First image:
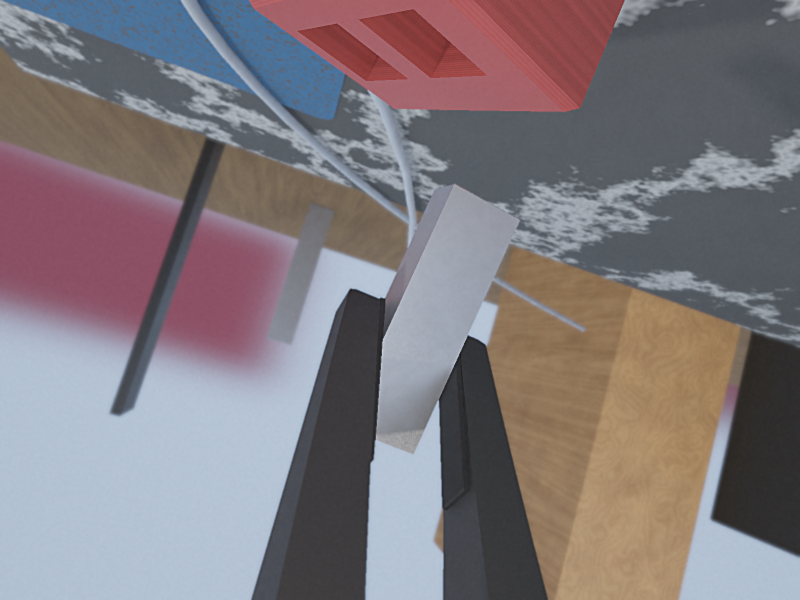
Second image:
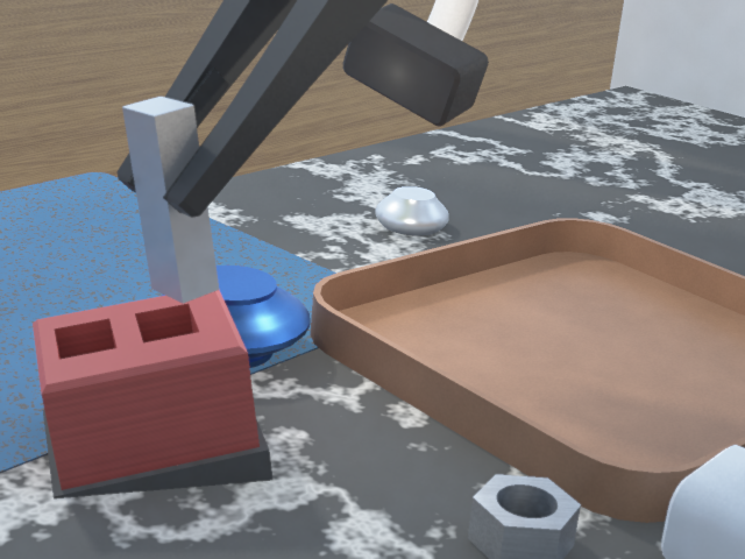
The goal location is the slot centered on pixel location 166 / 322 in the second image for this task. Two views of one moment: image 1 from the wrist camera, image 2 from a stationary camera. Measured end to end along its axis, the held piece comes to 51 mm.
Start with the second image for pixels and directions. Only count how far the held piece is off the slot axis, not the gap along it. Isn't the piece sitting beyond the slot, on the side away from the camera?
No

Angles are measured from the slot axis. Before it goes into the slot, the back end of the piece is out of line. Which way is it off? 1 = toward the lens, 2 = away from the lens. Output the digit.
2

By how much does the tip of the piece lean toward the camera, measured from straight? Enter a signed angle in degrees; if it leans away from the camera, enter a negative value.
2.7°

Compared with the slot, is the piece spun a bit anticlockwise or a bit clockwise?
anticlockwise

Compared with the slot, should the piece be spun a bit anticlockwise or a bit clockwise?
clockwise

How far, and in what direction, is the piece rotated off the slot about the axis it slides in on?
24.6 degrees counterclockwise

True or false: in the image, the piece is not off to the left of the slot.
True

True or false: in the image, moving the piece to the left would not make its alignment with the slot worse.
True
